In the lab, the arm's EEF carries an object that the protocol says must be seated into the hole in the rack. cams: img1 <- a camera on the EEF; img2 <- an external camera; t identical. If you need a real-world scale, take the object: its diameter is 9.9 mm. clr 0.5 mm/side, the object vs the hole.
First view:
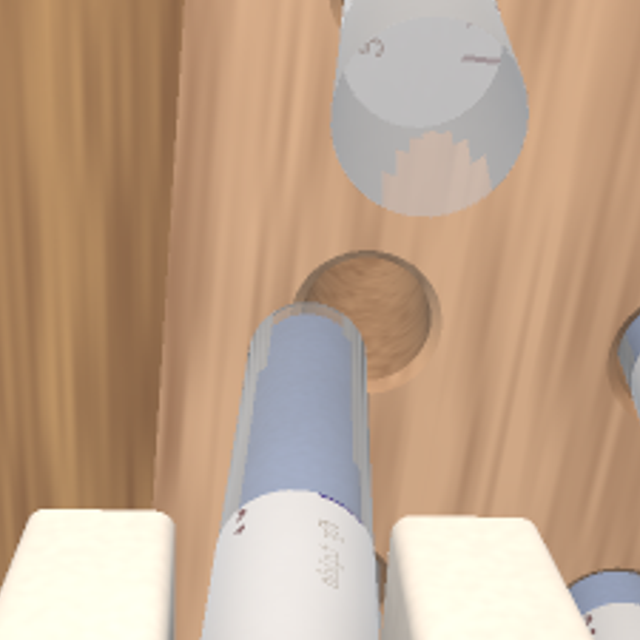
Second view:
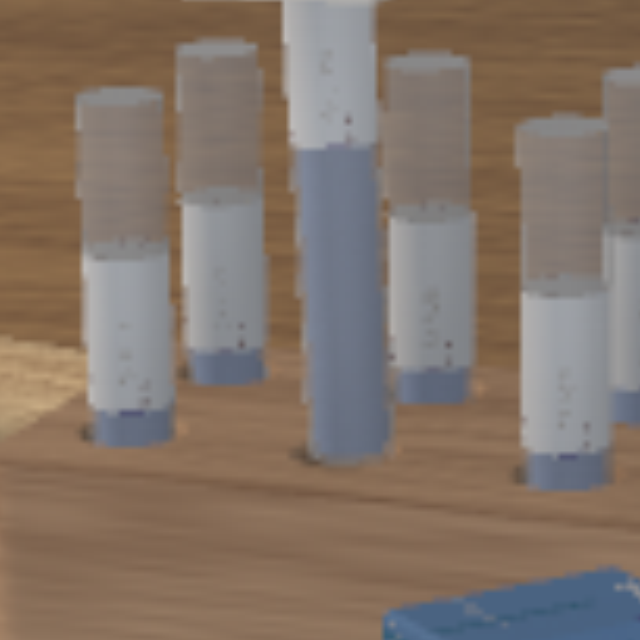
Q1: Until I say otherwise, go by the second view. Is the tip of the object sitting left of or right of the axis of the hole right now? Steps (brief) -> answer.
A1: Tip at (352, 454), hole at (345, 452)
Gap along the axis ≈ 1.3 mm
Pushed straight in, it lands at (353, 465)
Its miss has a component of 7.0 px right
Scale that way ≈ 8.83 px/mm
Offset = 7.0 / 8.83 = 0.8 mm
=> Right

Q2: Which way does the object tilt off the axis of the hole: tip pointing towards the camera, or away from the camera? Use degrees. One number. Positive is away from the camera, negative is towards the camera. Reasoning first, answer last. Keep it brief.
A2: If it were straight, the object would be seen about 73° from end-on
It's seen about 75° from end-on
Its tail end leans 75 - 73 = 2° away from the camera, so its tip points towards the camera
=> -2

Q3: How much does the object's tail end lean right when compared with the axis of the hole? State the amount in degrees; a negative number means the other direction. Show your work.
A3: Tip at (352, 454)
50 mm back along its center line: (327, 17)
If it were straight, that would be at (341, 19)
The difference has a component of 13.9 px left
At about 9.17 px/mm, that's 13.9 / 9.17 = 1.5 mm
Its tail end leans asin(1.5 / 50) = 2° that way, so its tip points right
=> -2

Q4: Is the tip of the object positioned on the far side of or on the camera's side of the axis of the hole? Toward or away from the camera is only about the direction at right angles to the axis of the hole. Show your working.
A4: The second view: tip at (352, 454), hole at (345, 452)
The first view: tip at (307, 354), hole at (365, 324)
Let g be the gap along the axis, d the offset away from the second view's camera, and s the offset to the right in the second view
s ≈ 0.8 mm
In the second view it looks -0.3 mm out along the axis: 0.96 g + 0.29 d = -0.3
In the first view it looks -4.8 mm across the axis (right is positive): 0.96 d + 0.29 s = -4.8
Solving: g = 1.3 mm, d = -5.2 mm
=> Camera's side
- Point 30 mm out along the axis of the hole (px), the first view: (360, 493)
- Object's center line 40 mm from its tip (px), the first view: (292, 592)
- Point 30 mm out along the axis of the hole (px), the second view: (339, 197)
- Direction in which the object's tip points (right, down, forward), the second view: [0.06, 0.95, 0.31]
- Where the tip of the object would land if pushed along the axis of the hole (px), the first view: (307, 349)
